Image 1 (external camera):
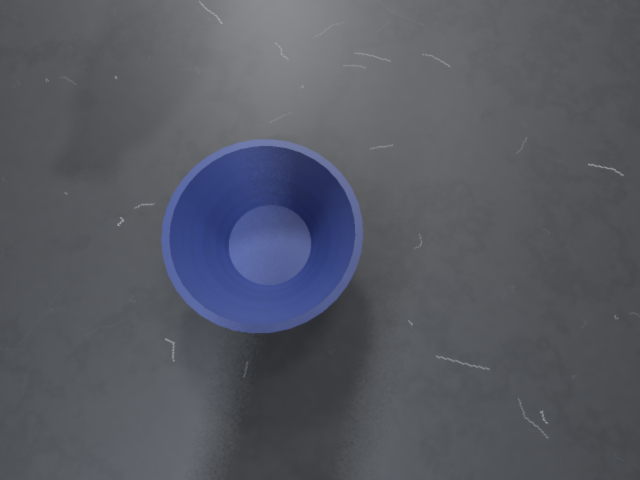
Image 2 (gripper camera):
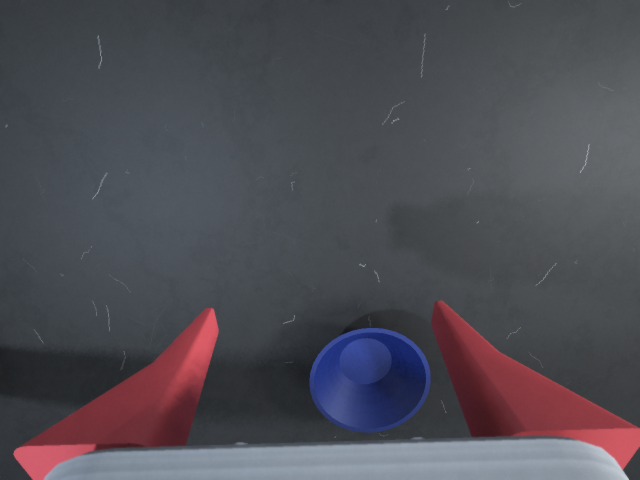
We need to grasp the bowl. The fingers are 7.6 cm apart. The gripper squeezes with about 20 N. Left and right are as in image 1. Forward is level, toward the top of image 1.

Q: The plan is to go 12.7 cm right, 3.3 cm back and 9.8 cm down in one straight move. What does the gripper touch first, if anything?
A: Nothing
